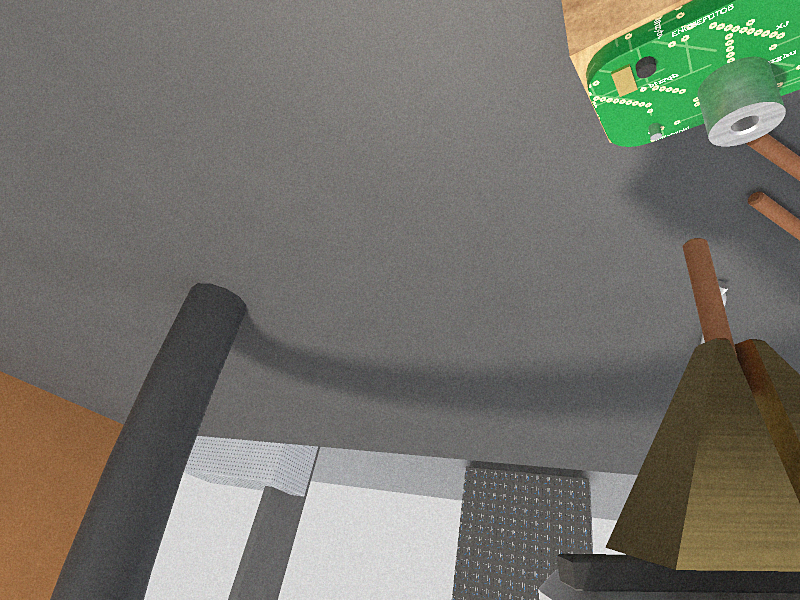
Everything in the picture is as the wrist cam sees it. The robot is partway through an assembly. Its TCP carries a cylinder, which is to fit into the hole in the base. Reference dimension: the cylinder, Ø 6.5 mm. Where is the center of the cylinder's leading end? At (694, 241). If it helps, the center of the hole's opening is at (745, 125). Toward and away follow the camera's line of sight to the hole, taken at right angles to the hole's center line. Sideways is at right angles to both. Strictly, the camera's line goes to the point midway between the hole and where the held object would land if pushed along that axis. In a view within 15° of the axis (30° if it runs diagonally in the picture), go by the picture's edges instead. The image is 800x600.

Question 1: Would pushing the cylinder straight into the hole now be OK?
No. Move the cylinder 18.9 mm right and 3.6 mm closer to the camera. Then slide it straight in.
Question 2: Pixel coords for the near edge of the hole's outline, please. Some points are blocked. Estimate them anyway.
(744, 119)
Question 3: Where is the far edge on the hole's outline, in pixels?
(746, 131)
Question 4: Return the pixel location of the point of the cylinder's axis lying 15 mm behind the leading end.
(705, 286)
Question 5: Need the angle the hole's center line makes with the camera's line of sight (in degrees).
56
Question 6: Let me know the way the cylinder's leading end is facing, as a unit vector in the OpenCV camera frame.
[0.02, -0.94, 0.35]
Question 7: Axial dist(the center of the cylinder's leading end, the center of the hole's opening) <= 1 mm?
No
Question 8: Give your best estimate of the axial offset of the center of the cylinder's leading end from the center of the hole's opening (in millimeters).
31.2
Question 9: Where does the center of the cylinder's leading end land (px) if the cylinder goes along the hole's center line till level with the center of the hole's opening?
(675, 157)
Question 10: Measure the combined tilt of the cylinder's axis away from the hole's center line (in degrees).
1
